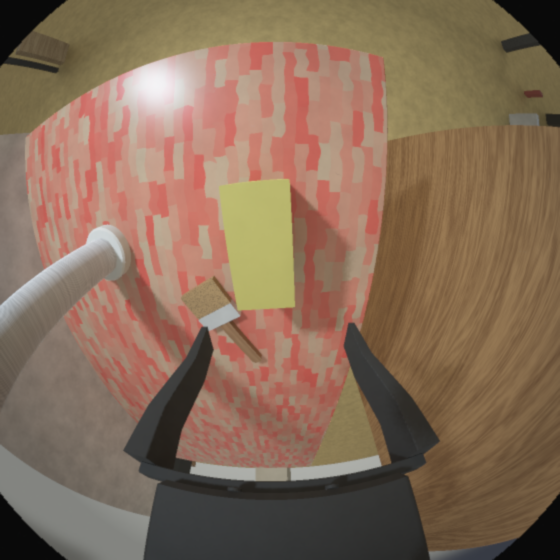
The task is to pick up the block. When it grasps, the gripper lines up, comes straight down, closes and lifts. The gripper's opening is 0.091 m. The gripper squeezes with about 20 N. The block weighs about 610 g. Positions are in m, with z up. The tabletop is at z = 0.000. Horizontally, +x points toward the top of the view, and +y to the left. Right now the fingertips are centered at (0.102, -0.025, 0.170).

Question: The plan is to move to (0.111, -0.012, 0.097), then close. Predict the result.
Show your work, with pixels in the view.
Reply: Open fingertips: (215, 277) and (312, 275)
Their height above the table: 0.097 m
Way in: clear.
Between the pads: nothing. They close 0.006 m short of it.
Answer: The fingers miss it, and close on air.

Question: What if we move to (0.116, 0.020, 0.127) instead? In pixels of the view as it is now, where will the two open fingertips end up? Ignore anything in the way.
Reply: (171, 289) and (278, 287)

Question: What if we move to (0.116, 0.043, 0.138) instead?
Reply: (144, 295) and (248, 294)

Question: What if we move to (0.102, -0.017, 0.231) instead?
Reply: (172, 416) and (359, 415)

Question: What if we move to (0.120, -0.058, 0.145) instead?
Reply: (259, 296) and (380, 292)

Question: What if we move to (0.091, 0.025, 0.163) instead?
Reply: (157, 339) and (272, 342)

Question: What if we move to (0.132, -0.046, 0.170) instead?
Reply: (236, 300) and (384, 295)

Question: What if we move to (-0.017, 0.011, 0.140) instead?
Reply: (207, 394) and (287, 396)

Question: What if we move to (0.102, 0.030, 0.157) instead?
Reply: (151, 323) and (265, 325)
